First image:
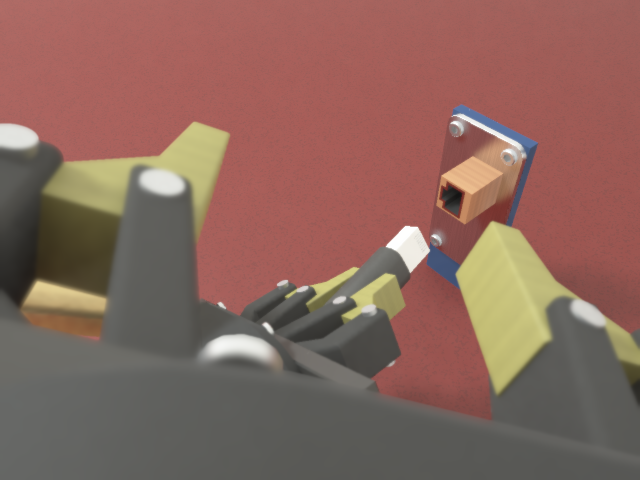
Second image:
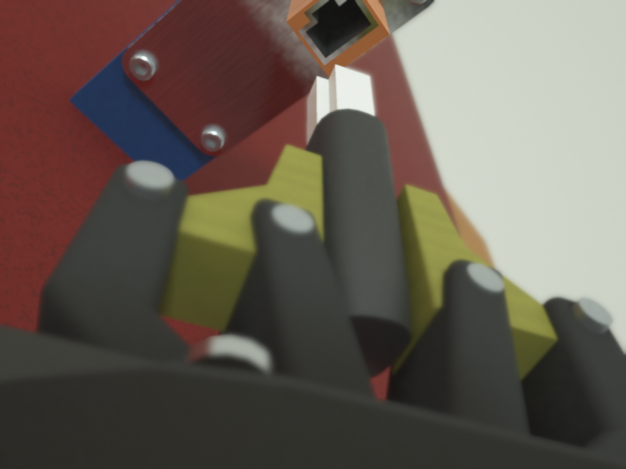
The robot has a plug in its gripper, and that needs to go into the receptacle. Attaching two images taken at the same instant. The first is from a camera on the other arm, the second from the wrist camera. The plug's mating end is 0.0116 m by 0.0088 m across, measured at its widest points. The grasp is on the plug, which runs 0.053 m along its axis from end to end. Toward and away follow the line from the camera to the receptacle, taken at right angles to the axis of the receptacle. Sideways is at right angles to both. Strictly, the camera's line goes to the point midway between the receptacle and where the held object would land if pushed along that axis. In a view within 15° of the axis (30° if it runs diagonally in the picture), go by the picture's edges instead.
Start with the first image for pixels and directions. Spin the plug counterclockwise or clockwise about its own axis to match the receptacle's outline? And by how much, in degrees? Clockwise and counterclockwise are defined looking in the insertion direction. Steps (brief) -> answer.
Across its leading end, its midline runs from (411, 226) to (423, 250)
Matched to the receptacle, that would run from (418, 228) to (417, 247)
So it's rolled about 32° counterclockwise
So: Clockwise, 32°

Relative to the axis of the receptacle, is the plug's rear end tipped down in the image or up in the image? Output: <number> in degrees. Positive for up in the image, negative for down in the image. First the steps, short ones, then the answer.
Leading end at (417, 238)
10 mm back along its center line: (402, 254)
If it were straight, that would be at (399, 250)
The difference has a component of 5.0 px down in the image
At about 2.66 px/mm, that's 5.0 / 2.66 = 1.9 mm
Its rear end leans asin(1.9 / 10) = 11° that way, so its leading end points up in the image
So: -11
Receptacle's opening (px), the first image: (453, 200)
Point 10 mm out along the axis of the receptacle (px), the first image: (436, 211)
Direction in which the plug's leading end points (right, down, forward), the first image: [0.65, -0.61, 0.45]
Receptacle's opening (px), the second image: (338, 28)
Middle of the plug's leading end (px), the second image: (340, 95)
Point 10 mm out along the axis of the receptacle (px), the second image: (338, 43)
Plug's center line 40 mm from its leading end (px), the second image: (349, 265)
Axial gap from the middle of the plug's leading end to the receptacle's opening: 24.7 mm
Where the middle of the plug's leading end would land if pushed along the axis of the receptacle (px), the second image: (339, 50)
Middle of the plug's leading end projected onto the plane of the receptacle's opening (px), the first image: (459, 209)

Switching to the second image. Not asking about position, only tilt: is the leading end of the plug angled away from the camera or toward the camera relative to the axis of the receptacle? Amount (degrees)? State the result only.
Toward, 11°

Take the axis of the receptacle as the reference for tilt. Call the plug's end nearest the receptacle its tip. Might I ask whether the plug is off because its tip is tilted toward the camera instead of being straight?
Yes

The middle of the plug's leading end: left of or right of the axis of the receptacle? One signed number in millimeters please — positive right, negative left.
+0.1

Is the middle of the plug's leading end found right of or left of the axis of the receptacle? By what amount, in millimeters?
Right, 0.1 mm
